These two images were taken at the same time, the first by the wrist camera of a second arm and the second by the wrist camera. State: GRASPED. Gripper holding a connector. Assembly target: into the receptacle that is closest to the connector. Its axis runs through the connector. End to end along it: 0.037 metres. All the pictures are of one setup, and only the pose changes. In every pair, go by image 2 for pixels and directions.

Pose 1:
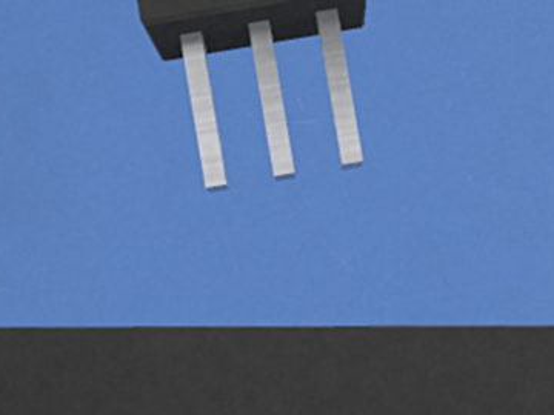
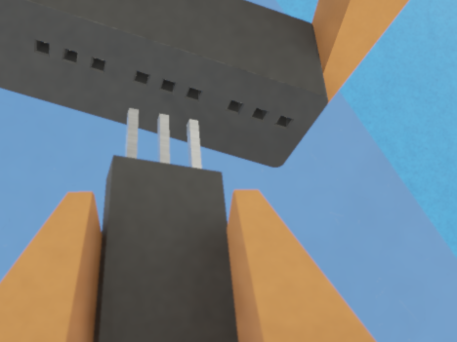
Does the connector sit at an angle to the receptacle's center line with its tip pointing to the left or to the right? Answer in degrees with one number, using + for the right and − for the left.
-8.8
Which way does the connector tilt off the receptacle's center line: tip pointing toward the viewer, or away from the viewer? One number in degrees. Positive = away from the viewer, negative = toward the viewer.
-5.2
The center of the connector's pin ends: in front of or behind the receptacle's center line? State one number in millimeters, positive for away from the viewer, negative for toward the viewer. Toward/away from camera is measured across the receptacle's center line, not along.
-2.1
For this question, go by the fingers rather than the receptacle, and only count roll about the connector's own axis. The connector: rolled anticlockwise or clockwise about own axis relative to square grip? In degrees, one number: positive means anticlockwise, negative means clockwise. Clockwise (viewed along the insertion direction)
-15.8
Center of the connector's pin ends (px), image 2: (163, 117)
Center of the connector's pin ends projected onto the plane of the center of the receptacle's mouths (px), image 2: (171, 77)
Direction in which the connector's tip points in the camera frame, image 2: [-0.02, -0.81, 0.58]

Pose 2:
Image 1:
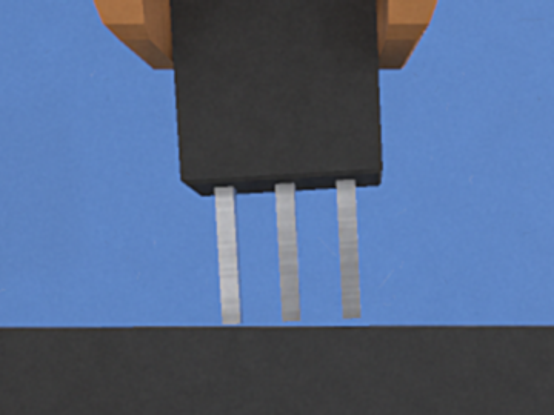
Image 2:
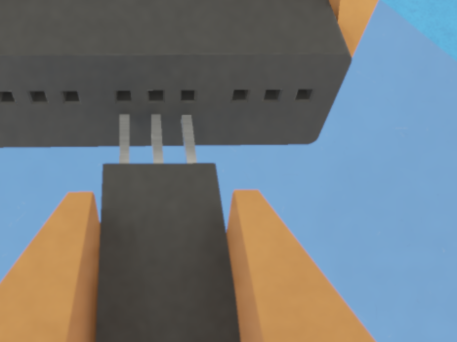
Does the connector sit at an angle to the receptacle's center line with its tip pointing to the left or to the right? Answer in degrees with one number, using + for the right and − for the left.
-2.5
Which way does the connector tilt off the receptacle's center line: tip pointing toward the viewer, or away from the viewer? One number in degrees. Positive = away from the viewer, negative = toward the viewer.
0.1
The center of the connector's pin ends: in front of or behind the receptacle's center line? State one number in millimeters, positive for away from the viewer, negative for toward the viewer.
4.4
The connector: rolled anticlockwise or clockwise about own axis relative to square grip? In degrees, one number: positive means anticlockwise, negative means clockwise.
-3.9
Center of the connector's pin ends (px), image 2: (155, 117)
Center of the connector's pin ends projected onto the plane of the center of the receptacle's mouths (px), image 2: (155, 115)
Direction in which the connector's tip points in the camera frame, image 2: [-0.07, -0.81, 0.58]
